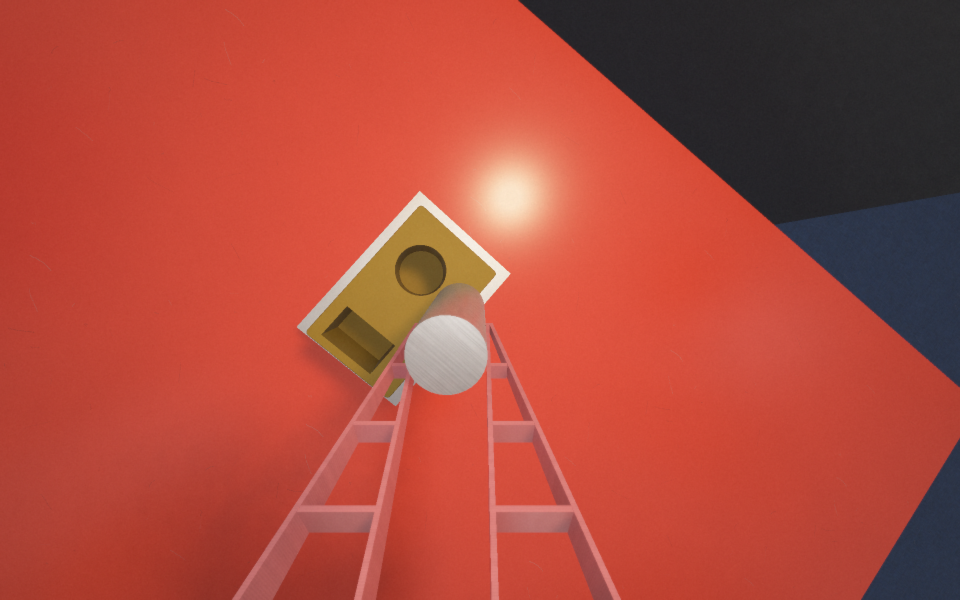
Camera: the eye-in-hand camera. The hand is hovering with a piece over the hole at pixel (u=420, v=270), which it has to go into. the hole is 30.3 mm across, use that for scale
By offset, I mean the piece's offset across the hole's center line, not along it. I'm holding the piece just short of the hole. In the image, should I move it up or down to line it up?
up

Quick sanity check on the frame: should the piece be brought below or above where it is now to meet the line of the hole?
Above

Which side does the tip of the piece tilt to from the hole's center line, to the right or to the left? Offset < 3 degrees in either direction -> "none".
Right

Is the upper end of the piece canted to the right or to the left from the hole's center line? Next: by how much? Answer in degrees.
Left, 8.3 degrees

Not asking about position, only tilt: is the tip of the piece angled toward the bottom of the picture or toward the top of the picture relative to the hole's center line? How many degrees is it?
Up, 7.8 degrees

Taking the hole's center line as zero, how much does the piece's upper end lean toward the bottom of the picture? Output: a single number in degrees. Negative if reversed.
7.8
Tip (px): (459, 308)
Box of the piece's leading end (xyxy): [434, 283, 484, 332]
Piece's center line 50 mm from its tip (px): (453, 329)
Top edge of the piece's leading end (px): (459, 283)
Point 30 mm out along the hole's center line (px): (420, 268)
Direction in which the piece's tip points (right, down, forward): [0.00, -0.17, 0.98]
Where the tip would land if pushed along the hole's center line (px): (458, 307)
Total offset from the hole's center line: 32 mm
